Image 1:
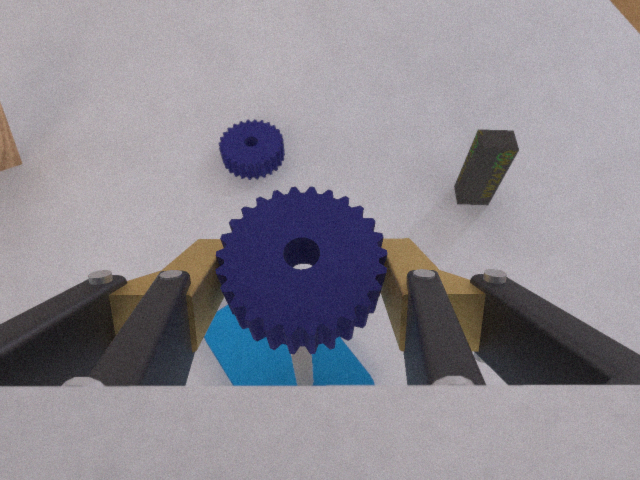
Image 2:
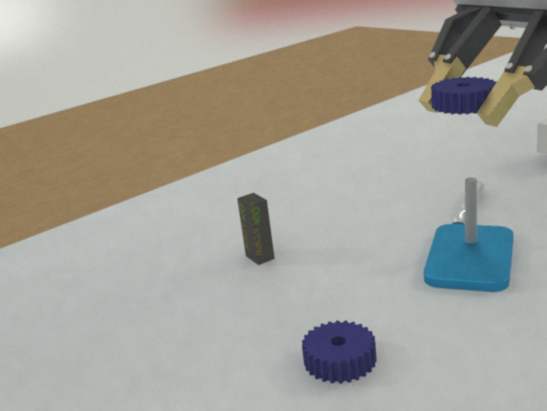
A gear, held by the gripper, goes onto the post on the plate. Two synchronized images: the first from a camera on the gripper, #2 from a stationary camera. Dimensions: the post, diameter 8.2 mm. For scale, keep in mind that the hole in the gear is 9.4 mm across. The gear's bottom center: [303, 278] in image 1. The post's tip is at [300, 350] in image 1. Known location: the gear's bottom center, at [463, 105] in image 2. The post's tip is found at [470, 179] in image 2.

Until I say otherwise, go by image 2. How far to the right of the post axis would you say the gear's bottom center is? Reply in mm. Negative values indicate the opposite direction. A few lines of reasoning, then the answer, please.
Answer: Bottom at [463, 105], post at [470, 179]
Gap along the axis ≈ 55.4 mm
Pushed straight on, it lands at [464, 179]
Its miss has a component of 6.3 px left
Scale that way ≈ 1.45 px/mm
Offset = 6.3 / 1.45 = 4.3 mm
Final answer: -4.3
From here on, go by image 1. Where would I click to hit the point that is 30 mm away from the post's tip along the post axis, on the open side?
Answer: [297, 322]
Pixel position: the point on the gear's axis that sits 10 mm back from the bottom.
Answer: [302, 261]
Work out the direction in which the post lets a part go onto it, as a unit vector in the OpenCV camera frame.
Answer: [0.00, 0.53, 0.85]
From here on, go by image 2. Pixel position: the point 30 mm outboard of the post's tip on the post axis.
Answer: [470, 139]
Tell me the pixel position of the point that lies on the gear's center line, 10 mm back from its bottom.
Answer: [463, 90]
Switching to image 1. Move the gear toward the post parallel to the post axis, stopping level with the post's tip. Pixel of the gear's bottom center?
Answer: [308, 342]
